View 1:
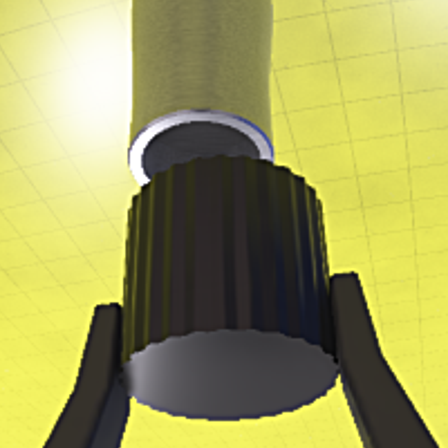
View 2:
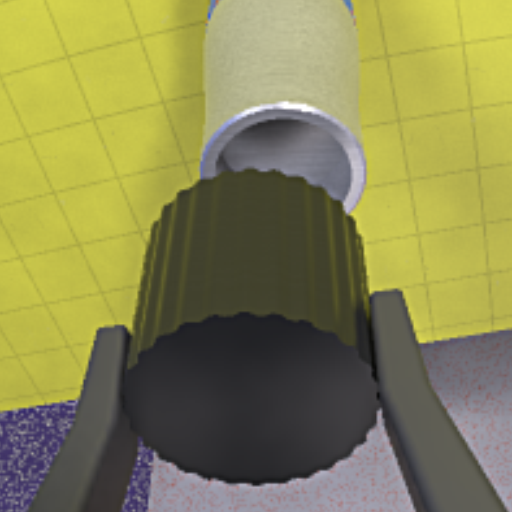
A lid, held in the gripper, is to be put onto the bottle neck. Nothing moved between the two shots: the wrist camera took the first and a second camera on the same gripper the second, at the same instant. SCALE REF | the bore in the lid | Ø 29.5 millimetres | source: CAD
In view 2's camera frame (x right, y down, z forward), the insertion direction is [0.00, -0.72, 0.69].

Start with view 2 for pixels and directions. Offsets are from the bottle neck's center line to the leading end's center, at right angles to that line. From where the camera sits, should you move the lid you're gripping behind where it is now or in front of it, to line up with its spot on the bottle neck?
In front
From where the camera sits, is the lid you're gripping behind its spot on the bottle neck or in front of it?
Behind
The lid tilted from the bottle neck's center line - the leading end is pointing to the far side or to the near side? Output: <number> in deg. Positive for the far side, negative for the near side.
1
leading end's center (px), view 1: (225, 218)
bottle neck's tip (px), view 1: (200, 163)
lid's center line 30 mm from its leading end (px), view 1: (229, 375)
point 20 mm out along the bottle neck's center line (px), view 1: (200, 247)
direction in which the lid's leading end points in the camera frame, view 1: [-0.03, -0.88, 0.47]
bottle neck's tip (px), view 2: (283, 177)
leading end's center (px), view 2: (255, 259)
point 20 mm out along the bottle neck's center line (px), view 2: (284, 251)
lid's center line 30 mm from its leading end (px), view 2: (251, 402)
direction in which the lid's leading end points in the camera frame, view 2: [0.00, -0.71, 0.70]
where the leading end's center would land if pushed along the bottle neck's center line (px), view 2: (256, 197)
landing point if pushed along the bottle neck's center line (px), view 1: (223, 148)
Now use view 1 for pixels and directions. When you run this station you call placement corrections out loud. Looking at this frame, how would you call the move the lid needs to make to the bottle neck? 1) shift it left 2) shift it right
1
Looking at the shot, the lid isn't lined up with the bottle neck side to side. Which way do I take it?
Left
